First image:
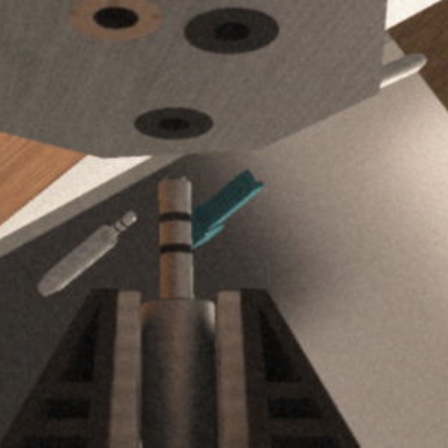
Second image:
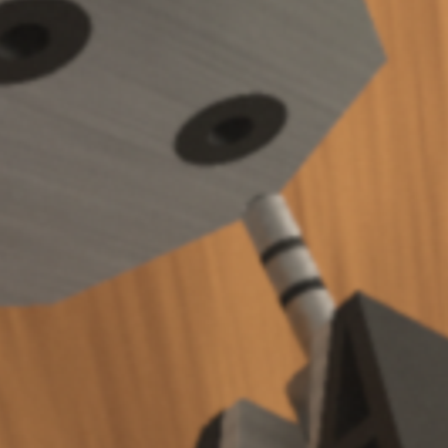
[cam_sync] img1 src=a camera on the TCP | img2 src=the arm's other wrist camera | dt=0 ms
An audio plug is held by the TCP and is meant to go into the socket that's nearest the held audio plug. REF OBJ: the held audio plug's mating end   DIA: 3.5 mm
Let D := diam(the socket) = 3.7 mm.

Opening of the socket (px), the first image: x=173, y=124
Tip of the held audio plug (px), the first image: x=174, y=178
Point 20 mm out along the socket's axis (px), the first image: x=175, y=295
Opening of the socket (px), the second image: x=231, y=130
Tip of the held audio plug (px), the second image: x=259, y=202
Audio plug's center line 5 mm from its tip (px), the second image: x=285, y=259
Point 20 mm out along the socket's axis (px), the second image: x=318, y=360
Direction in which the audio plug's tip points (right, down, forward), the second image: [-0.42, -0.74, 0.52]
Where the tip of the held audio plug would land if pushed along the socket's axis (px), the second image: x=231, y=130
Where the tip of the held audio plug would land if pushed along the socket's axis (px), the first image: x=174, y=124
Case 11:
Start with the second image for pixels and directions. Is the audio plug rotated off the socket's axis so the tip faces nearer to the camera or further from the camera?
Nearer
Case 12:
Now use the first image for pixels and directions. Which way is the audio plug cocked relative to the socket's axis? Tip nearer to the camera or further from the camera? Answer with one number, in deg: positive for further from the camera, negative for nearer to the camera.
-4.9
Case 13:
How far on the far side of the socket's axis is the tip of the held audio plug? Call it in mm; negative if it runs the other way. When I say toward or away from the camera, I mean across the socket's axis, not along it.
0.0
